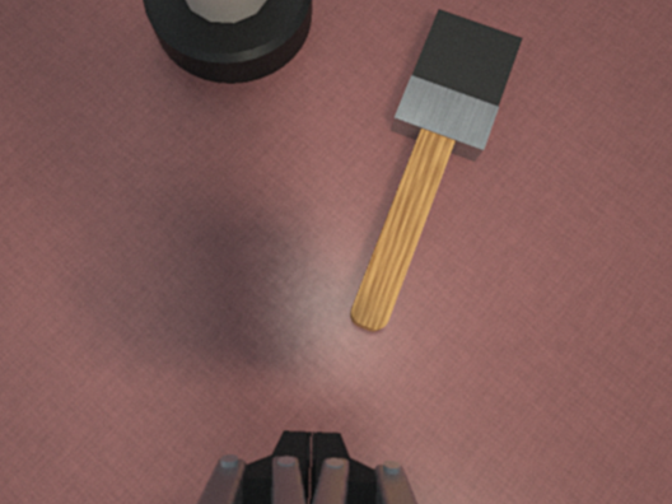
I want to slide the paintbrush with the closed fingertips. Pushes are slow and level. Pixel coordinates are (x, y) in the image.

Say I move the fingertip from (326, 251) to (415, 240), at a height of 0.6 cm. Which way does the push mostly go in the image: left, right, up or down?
right

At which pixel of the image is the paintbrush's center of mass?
(436, 138)

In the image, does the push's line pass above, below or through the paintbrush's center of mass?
Below it

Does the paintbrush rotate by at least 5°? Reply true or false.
true
